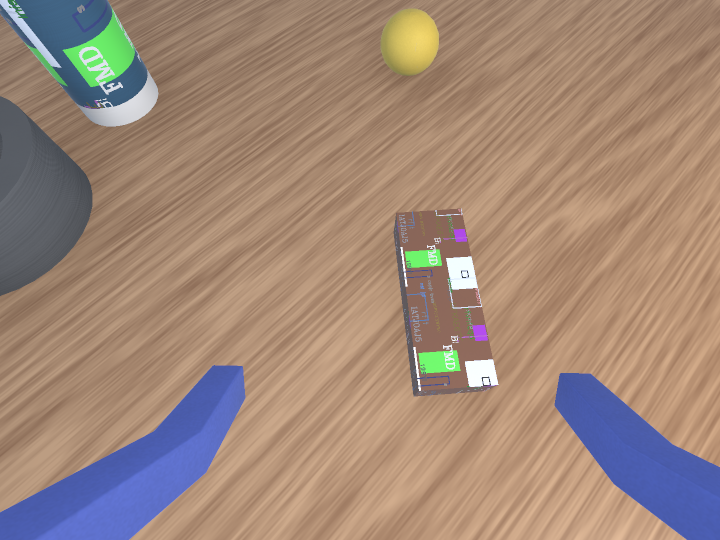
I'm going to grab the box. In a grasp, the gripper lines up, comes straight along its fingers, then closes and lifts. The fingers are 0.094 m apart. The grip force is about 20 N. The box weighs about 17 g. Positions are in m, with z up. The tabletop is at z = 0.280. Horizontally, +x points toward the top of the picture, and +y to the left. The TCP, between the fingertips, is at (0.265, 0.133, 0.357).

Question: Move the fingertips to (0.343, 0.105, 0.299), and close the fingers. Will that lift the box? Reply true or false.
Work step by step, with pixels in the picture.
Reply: Open fingertips: (346, 246) and (528, 249)
Their height above the table: 0.019 m
Way in: clear.
The fingers overlap it by 0.008 m from their tips.
Width at the pads: 0.035 m
Once gripped, the pads press on it about 5° from head-on.
Weight: about 17 g
Center of mass: (438, 297)
The pads can hold that.
Answer: true

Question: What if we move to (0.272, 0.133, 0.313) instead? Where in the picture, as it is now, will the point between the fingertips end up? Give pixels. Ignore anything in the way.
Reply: (390, 384)

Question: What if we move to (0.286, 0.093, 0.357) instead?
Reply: (520, 319)
